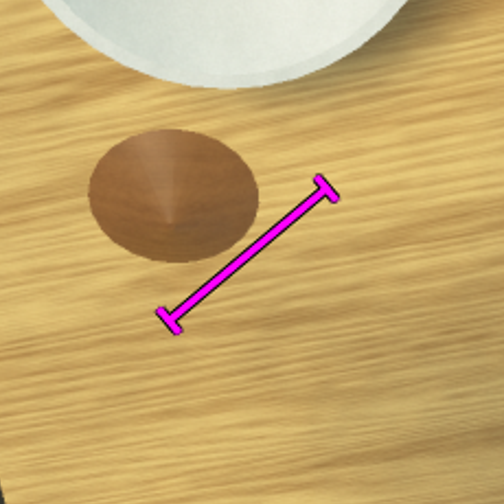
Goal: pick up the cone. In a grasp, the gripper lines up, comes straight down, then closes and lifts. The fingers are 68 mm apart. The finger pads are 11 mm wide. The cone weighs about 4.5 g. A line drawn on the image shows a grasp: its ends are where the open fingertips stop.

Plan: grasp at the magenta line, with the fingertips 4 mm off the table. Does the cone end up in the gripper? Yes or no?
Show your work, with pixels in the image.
Open fingertips: (169, 320) and (326, 188)
Way in: clear.
Between the pads: nothing. They close 3 mm short of it.
Answer: No
